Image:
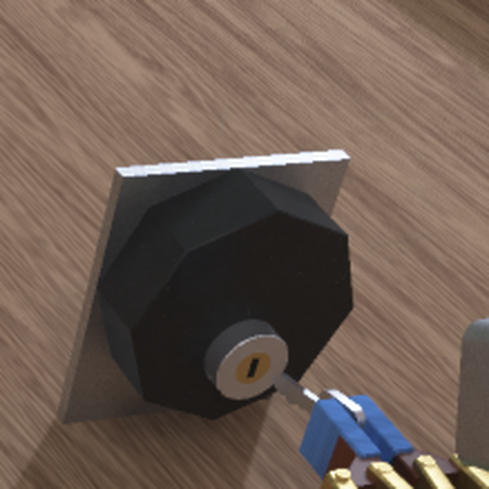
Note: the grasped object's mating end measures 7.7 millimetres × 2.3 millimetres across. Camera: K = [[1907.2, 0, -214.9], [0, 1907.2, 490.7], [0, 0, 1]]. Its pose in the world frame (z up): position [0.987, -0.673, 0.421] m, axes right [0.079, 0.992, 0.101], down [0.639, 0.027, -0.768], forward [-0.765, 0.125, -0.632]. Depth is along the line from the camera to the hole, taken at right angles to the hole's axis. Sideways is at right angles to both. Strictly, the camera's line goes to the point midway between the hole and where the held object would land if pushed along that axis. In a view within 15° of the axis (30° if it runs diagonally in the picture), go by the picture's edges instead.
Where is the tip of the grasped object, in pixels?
(275, 379)
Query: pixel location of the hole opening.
(252, 368)
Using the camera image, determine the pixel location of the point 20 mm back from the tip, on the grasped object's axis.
(309, 405)
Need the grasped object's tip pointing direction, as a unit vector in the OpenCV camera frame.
[-0.39, -0.49, 0.78]
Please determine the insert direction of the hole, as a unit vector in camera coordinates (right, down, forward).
[-0.31, -0.63, 0.72]
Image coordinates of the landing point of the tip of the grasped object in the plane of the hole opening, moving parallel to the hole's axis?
(260, 362)
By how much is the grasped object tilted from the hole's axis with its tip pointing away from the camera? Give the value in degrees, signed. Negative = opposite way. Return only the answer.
4
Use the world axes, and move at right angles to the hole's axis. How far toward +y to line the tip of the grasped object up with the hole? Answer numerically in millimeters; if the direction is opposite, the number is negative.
-2.3
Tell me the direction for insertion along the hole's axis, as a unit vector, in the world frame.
[-0.97, -0.23, 0.00]
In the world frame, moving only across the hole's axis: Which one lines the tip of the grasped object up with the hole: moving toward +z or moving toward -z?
-z
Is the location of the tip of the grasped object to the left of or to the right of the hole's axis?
right
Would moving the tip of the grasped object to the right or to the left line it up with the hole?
left
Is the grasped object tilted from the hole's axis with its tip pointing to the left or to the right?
left
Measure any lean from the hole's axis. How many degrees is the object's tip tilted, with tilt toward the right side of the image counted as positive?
-9°
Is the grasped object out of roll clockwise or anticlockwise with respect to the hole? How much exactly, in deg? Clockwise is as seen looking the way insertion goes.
Unclear from this view: probably between 31° clockwise and 5° anticlockwise. A closer look or another angle would help.
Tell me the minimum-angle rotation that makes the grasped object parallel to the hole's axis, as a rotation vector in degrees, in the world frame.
[-2, 9, -4]
